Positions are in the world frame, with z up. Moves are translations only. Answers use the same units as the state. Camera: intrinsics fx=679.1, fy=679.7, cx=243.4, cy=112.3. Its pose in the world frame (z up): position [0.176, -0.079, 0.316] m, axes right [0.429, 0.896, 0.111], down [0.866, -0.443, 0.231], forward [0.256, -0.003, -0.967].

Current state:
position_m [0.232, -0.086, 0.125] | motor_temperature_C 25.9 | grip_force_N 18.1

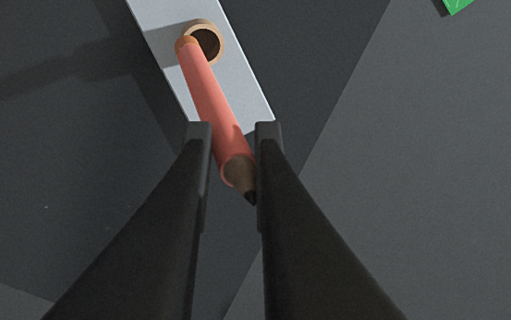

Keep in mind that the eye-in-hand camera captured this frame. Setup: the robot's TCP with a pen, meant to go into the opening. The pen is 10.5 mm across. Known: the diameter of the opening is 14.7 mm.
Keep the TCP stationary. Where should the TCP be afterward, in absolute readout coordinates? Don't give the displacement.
[0.232, -0.086, 0.125]

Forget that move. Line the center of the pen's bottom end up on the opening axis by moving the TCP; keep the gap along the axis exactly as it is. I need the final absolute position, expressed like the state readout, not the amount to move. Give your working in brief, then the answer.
Now at [0.232, -0.086, 0.125]
Move by [0.003, 0.006, 0.000]
x: 0.232 + 0.003 = 0.235
y: -0.086 + 0.006 = -0.080
z: 0.125 + 0.000 = 0.125
Answer: [0.235, -0.080, 0.125]
